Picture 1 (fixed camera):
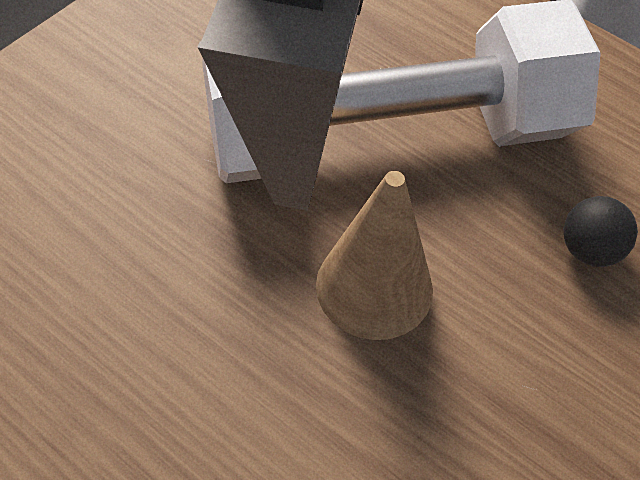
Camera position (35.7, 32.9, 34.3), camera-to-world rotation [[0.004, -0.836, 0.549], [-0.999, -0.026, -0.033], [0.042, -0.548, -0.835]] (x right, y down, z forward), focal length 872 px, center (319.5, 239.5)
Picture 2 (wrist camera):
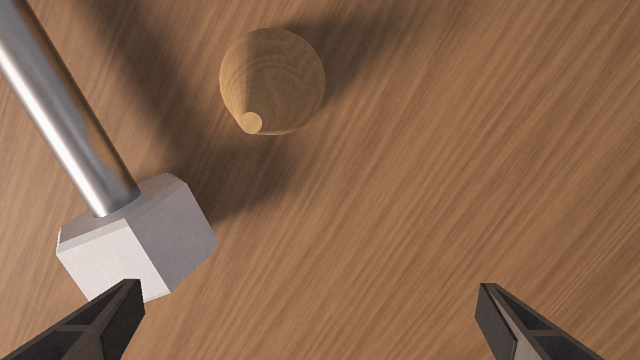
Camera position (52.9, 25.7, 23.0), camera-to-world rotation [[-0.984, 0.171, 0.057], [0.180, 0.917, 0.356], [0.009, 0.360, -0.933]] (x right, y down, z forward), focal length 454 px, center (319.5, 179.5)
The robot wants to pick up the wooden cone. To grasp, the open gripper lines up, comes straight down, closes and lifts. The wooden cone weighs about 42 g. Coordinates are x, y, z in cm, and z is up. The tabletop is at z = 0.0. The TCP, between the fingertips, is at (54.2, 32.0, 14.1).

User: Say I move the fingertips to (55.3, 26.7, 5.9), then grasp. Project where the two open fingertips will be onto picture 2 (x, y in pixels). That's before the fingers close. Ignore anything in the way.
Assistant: (148, 42) and (363, 46)

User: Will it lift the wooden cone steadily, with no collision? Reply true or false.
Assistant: false
